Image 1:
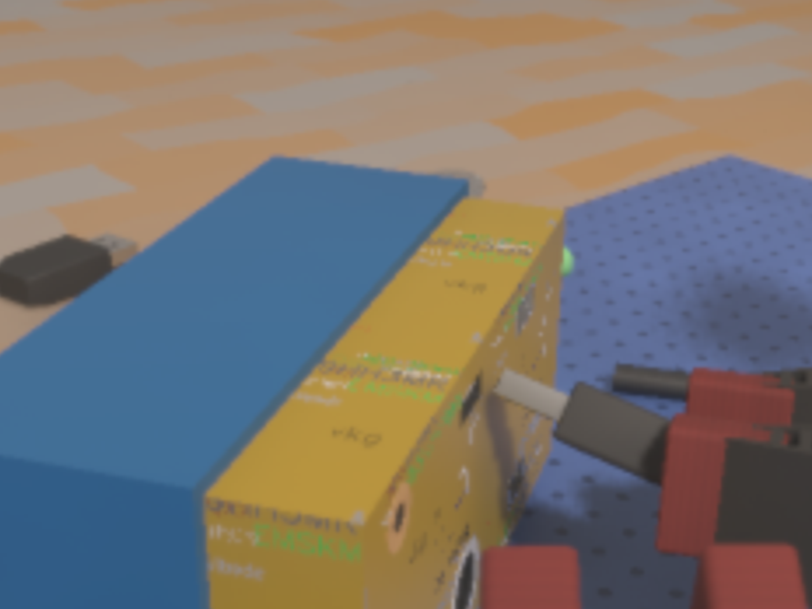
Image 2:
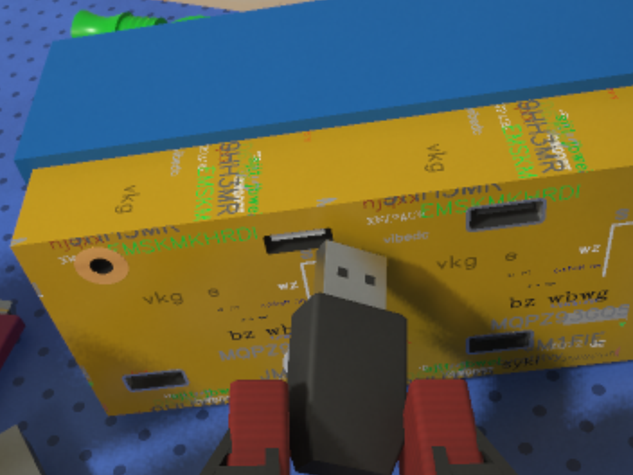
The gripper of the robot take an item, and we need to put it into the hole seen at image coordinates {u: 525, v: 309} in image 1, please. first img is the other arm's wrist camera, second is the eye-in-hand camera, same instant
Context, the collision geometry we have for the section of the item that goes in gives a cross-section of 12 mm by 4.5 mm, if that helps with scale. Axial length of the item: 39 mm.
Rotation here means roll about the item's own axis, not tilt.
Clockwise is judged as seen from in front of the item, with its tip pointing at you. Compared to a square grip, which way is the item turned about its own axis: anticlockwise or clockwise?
Anticlockwise
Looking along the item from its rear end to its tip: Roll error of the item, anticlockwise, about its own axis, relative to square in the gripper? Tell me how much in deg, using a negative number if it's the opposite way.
-22
